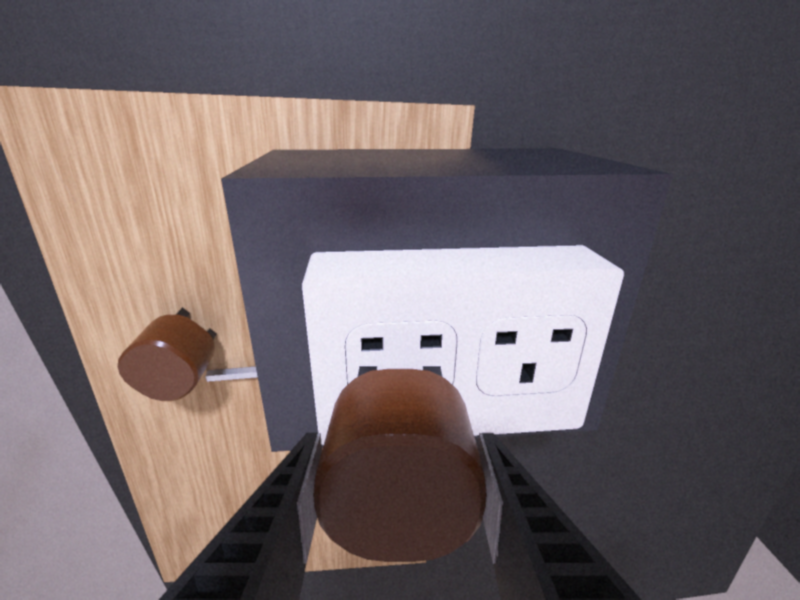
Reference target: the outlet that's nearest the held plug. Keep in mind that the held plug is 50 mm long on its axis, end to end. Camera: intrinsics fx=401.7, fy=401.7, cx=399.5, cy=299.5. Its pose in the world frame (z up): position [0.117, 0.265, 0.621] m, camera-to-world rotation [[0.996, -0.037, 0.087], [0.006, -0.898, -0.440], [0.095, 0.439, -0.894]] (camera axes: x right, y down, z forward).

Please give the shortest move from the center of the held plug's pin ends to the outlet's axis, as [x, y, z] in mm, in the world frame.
[1.8, 4.2, 0.0]
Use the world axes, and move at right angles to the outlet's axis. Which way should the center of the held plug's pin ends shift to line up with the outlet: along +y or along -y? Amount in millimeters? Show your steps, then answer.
Move right ≈ 2.3 mm, along [0.99, 0.13, 0.00]
Move farther from the camera ≈ -3.9 mm, along [0.13, -0.99, 0.00]
y: 2.3 × 0.13 + -3.9 × -0.99 = 4.2 mm
So: 4.2 mm +y
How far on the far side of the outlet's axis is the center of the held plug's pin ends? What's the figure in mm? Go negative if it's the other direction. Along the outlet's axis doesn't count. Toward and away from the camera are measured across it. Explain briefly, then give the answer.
Tip at (399, 393), outlet at (401, 364)
Gap along the axis ≈ 12.1 mm
Pushed straight in, it lands at (397, 373)
Its miss has a component of 8.4 px farther from the camera
Scale that way ≈ 2.13 px/mm
Offset = 8.4 / 2.13 = 3.9 mm
So: 3.9
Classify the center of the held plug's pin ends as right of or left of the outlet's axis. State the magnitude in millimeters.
2.3 mm left
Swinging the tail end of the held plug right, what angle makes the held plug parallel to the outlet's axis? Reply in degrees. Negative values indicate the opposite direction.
4
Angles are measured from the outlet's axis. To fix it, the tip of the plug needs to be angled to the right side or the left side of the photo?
It needs to be angled to the left side.
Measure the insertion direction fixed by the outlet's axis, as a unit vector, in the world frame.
[0.00, 0.00, -1.00]
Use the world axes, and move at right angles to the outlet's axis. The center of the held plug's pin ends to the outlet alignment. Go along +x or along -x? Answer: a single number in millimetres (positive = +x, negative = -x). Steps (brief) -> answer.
Move right ≈ 2.3 mm, along [0.99, 0.13, 0.00]
Move farther from the camera ≈ -3.9 mm, along [0.13, -0.99, 0.00]
x: 2.3 × 0.99 + -3.9 × 0.13 = 1.8 mm
So: 1.8
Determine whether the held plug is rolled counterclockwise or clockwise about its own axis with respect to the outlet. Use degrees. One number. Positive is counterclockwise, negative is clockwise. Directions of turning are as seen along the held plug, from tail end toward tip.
0
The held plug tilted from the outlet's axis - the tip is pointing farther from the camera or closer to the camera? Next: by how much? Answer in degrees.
7 deg farther
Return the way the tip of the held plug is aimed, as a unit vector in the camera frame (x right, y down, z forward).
[0.00, -0.33, 0.94]
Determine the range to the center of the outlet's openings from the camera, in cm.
15.5 cm
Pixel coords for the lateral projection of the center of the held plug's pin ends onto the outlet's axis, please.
(405, 384)
